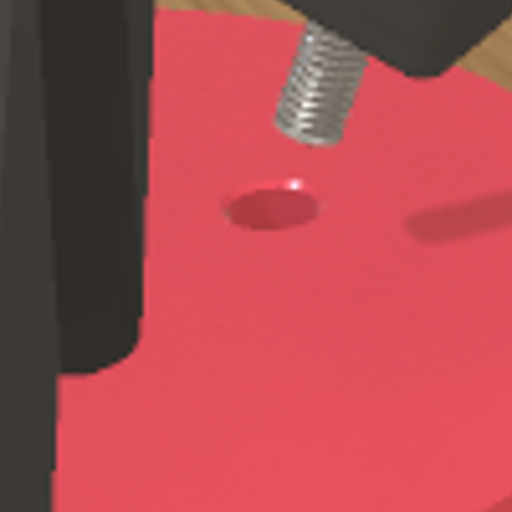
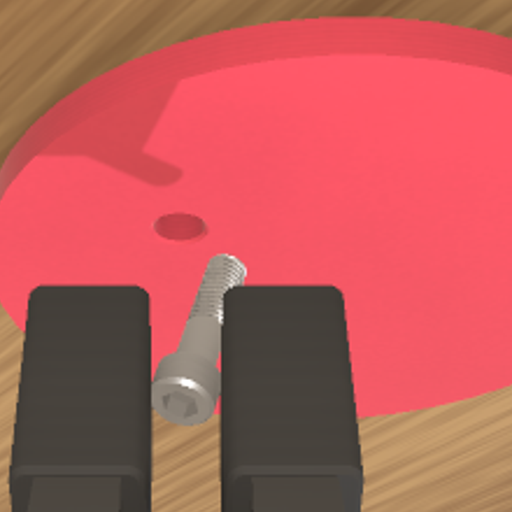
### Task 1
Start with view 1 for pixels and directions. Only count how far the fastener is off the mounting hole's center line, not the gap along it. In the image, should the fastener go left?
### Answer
Yes

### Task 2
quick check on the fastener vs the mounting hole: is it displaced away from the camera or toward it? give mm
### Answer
toward the camera, 7 mm

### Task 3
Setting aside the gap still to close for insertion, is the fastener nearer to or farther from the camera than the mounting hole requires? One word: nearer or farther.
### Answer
nearer

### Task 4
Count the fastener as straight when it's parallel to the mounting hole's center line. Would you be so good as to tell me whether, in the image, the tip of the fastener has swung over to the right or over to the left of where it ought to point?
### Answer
It has swung 21° over to the left.

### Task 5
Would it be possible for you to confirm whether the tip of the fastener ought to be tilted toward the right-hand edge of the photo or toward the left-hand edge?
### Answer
It ought to be tilted toward the right-hand edge.

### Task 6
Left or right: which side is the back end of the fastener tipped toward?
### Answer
Right
